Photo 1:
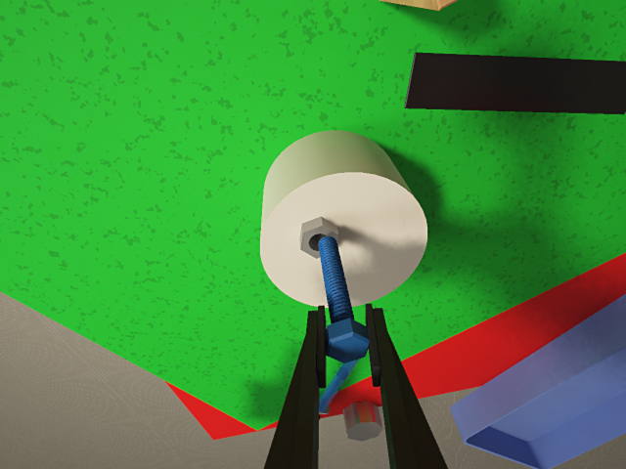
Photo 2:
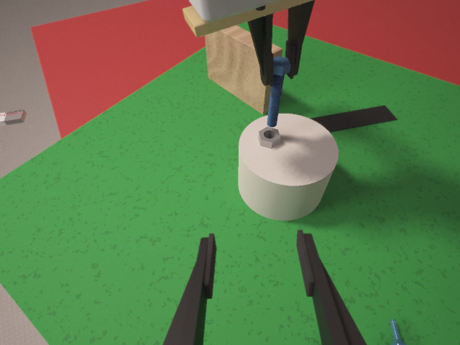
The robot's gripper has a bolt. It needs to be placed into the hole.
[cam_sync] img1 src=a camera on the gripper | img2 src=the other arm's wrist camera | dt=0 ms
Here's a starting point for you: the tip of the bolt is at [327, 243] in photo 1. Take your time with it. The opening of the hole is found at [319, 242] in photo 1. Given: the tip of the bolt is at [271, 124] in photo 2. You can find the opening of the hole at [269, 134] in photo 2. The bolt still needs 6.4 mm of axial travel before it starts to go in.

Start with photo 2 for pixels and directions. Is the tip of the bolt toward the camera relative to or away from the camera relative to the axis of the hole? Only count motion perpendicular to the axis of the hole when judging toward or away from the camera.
Away

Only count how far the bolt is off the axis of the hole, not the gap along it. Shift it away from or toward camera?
Toward
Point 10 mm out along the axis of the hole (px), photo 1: [321, 256]
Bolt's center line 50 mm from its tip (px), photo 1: [346, 340]
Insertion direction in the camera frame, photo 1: [-0.08, -0.57, 0.82]
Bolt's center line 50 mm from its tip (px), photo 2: [279, 66]
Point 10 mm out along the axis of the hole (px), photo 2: [270, 124]
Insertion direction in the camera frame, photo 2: [0.01, 0.61, 0.79]
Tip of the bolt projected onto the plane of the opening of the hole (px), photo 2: [270, 130]
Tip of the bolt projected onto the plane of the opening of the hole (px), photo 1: [325, 234]

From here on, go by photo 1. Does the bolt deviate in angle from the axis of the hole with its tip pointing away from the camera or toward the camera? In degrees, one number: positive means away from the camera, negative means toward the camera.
0

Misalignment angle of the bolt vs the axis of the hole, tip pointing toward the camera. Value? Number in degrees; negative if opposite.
0
